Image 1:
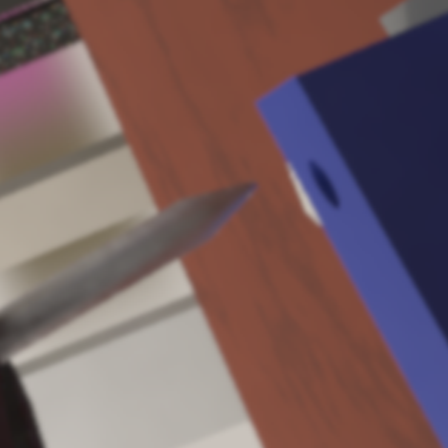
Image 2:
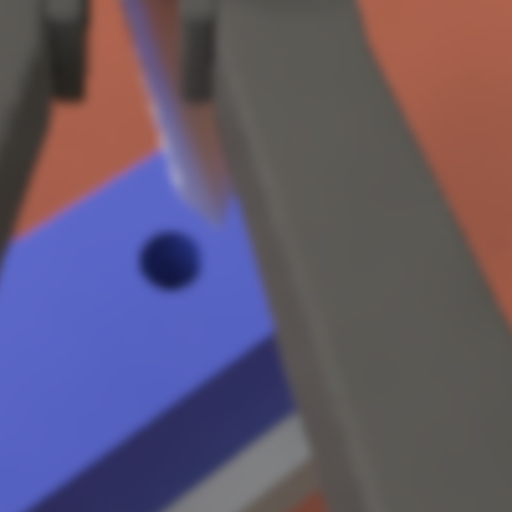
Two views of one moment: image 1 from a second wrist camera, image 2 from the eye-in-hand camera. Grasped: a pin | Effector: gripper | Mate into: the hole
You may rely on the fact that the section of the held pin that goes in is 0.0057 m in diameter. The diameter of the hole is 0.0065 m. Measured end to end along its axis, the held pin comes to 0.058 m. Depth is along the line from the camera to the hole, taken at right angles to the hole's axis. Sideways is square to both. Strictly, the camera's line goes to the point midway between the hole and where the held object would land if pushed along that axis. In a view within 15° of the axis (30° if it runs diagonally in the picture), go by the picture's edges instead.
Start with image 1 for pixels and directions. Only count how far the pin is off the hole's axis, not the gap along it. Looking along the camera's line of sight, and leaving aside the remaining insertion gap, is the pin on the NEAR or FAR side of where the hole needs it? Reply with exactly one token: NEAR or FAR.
NEAR
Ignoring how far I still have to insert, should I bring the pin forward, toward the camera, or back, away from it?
I should bring it back.
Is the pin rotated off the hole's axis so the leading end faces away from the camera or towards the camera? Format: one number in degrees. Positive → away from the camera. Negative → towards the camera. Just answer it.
-6
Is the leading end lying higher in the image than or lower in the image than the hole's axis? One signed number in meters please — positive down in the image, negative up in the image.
-0.003
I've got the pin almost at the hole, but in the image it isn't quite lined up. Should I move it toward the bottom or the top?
bottom
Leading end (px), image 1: (256, 183)
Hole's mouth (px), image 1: (324, 184)
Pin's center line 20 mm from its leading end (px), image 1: (116, 266)
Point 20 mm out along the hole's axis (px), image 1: (174, 245)
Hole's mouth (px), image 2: (170, 260)
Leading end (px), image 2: (220, 226)
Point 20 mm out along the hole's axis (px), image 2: (169, 145)
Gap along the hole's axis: 0.008 m
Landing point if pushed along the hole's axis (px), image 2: (218, 270)
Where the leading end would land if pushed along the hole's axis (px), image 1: (318, 157)
